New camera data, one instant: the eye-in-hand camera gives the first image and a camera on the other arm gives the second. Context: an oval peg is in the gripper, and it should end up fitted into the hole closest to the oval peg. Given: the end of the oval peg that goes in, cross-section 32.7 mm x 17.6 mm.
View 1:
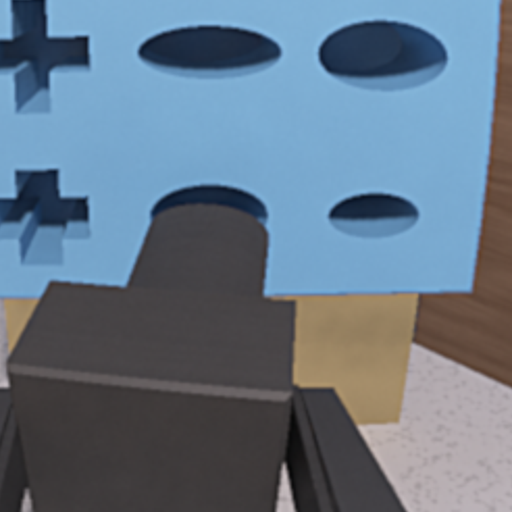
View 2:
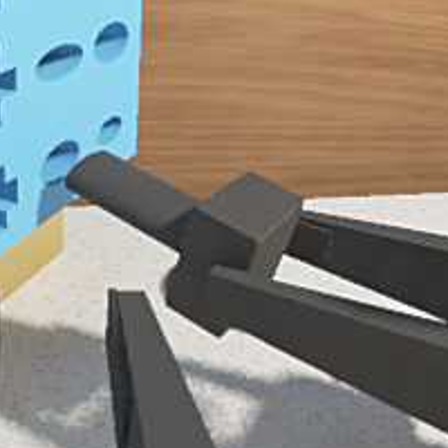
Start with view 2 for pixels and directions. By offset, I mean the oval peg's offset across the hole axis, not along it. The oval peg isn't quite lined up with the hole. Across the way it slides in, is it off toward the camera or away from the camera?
toward
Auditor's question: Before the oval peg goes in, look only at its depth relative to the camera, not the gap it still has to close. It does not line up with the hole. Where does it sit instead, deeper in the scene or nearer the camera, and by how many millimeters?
Nearer the camera, 0.9 mm
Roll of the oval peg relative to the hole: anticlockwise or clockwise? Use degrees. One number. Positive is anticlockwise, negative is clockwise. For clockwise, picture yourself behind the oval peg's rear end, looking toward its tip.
-1
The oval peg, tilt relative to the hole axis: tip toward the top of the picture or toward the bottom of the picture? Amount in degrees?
13° up
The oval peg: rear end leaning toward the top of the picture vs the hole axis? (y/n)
No
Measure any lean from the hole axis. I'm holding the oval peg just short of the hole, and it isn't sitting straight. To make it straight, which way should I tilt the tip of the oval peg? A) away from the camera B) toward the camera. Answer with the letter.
B
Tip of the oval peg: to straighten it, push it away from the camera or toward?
Toward
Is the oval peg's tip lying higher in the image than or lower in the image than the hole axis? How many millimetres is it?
0.6 mm lower
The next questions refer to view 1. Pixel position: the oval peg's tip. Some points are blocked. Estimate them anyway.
(208, 234)
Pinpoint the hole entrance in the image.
(209, 216)
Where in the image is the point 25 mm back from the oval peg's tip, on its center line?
(196, 284)
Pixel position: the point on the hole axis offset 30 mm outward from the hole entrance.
(216, 253)
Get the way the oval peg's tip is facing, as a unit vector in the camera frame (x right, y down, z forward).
[0.17, -0.50, 0.85]
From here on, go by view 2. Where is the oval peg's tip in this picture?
(89, 170)
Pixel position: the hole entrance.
(60, 162)
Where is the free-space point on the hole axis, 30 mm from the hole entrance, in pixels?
(120, 176)
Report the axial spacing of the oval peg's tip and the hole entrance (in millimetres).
15.2
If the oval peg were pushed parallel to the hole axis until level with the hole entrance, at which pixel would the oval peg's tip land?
(59, 163)
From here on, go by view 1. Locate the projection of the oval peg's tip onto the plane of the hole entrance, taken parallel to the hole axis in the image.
(205, 216)
